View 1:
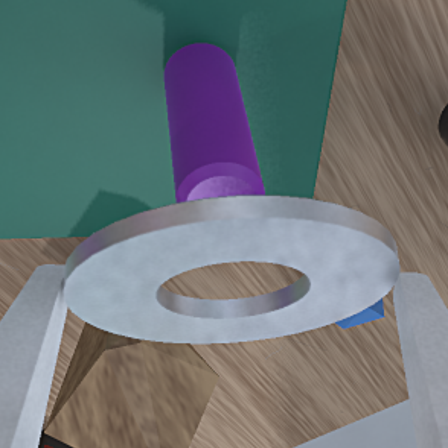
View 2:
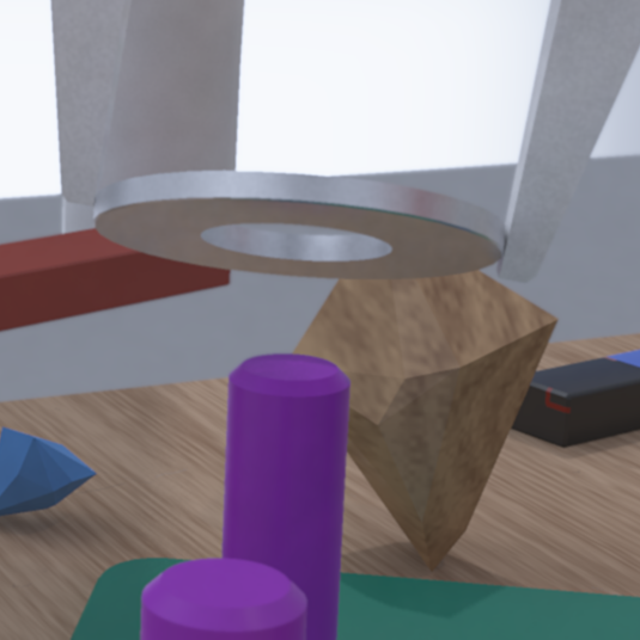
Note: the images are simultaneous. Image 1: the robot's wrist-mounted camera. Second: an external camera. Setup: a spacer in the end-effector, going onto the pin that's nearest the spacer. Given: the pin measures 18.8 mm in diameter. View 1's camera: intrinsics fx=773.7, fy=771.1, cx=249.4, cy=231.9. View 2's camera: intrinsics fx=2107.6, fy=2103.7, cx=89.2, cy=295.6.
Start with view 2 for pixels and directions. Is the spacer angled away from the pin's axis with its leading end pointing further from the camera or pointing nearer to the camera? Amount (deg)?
nearer, 23°

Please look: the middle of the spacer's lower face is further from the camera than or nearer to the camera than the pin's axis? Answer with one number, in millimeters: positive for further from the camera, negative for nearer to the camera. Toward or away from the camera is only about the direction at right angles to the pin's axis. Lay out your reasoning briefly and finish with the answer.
View 2: leading end at (295, 243), pin at (289, 366)
View 1: leading end at (232, 272), pin at (221, 204)
Let g be the gap along the axis, d the offset away from view 2's camera, and s the offset to the right in view 2
s ≈ 0.1 mm
In view 2 it looks 18.9 mm out along the axis: 0.96 g + 0.28 d = 18.9
In view 1 it looks 13.1 mm out along the axis: 0.63 g + 0.77 d - 0.09 s = 13.1
Solving: g = 19.3 mm, d = 1.2 mm
Answer: 1.2

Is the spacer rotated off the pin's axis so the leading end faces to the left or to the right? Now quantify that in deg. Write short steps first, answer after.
Leading end at (295, 243)
10 mm back along its center line: (300, 179)
If it were straight, that would be at (298, 178)
The difference has a component of 2.2 px to the right
At about 6.61 px/mm, that's 2.2 / 6.61 = 0.3 mm
Its rear end leans asin(0.3 / 10) = 2° that way, so its leading end points to the left
Answer: left, 2°

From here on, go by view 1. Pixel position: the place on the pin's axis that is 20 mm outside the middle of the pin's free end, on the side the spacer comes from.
(232, 270)

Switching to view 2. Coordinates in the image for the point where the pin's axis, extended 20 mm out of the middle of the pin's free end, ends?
(295, 240)

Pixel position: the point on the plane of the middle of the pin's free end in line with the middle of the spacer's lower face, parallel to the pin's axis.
(290, 364)

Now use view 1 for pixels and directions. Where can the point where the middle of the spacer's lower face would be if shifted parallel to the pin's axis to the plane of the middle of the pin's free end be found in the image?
(221, 208)
